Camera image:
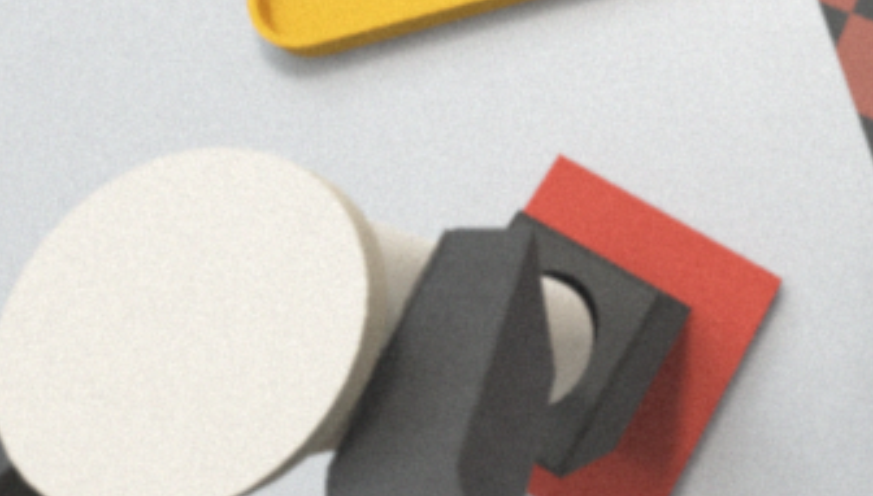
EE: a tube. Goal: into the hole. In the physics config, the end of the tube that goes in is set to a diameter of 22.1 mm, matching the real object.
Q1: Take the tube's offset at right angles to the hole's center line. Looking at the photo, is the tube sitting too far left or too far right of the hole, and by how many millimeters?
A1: Too far right, 4 mm
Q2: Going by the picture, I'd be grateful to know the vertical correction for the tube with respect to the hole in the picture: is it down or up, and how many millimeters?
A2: Up, 3 mm
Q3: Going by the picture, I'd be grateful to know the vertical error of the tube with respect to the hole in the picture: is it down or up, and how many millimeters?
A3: Down, 3 mm
